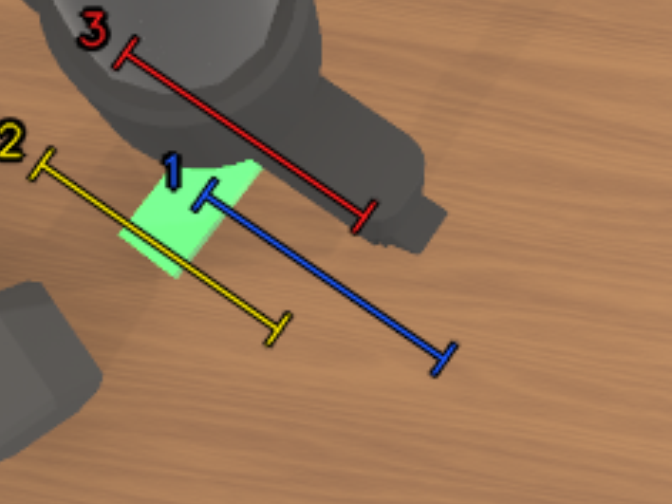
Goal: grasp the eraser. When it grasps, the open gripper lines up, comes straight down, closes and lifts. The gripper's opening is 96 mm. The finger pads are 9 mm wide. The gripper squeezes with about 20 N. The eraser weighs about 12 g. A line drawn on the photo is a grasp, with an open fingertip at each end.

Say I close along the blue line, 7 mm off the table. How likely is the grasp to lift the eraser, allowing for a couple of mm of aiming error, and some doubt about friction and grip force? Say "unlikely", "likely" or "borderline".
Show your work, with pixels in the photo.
Open fingertips: [204, 194] and [444, 359]
Way in: a finger hits the eraser at [174, 190].
Answer: unlikely
